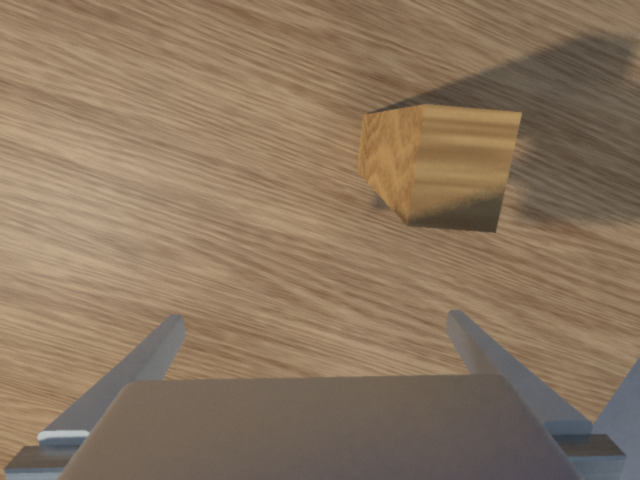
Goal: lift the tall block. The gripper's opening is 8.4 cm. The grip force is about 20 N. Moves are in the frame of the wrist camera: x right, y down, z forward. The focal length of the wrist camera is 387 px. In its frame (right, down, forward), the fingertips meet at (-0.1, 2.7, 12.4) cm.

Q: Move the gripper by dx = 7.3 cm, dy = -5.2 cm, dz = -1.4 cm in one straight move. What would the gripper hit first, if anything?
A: The tall block
